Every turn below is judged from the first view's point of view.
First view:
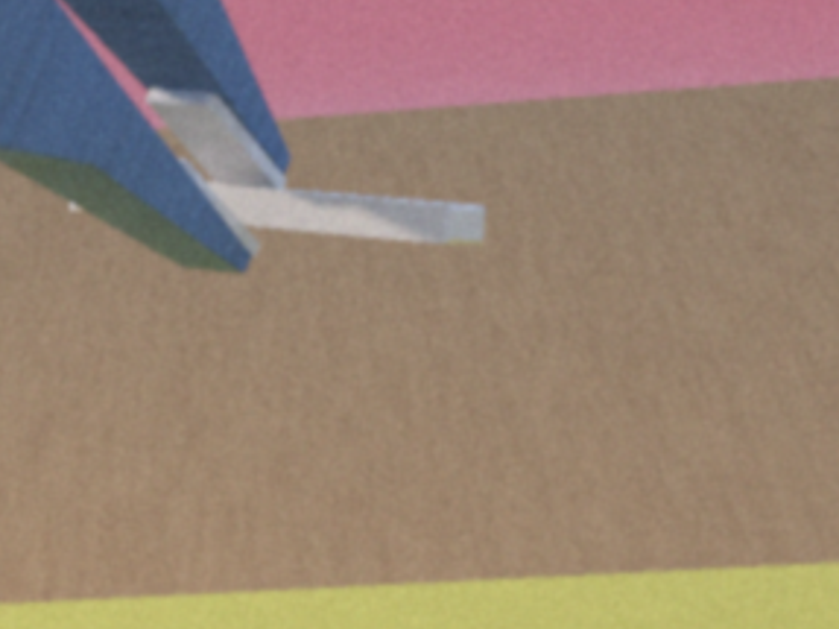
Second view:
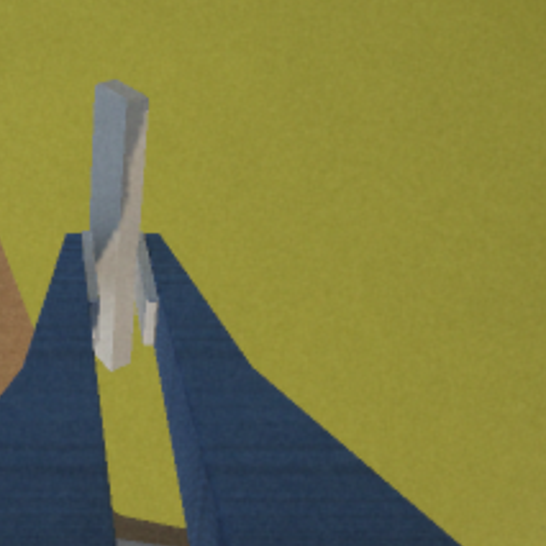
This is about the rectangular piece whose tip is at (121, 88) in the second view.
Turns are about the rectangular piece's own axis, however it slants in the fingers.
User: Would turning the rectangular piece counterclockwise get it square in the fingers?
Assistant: No
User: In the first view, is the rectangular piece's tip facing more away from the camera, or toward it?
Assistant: Toward
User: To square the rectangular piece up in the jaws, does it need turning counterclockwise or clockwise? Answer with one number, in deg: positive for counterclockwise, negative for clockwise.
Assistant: -31
